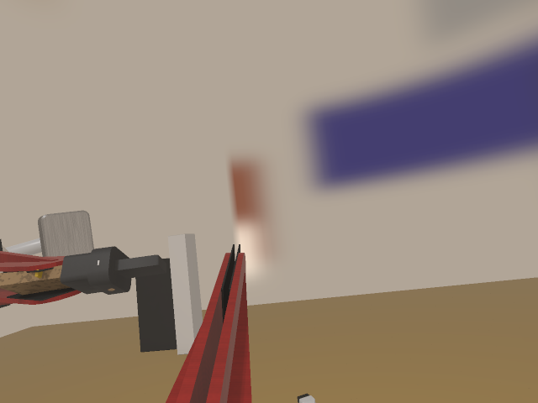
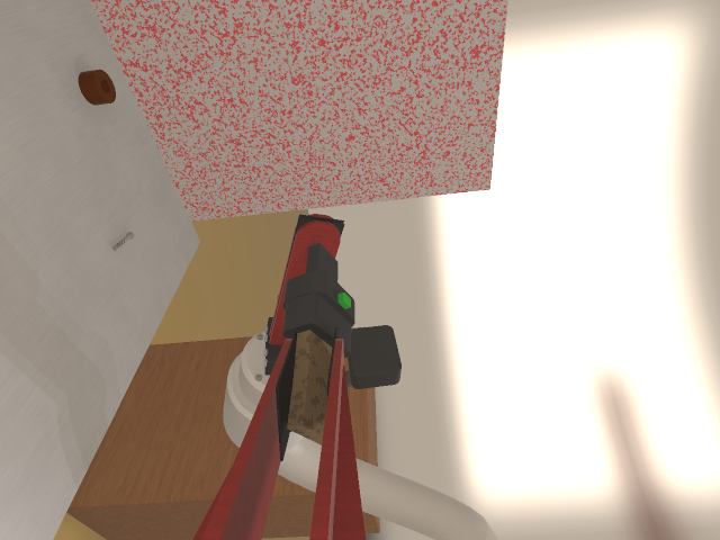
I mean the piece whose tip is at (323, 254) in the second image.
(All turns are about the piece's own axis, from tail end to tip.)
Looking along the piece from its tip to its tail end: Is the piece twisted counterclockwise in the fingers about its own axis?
no
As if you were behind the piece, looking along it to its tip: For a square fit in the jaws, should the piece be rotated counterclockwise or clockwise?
clockwise
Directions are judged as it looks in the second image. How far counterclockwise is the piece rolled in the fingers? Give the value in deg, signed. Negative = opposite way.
29
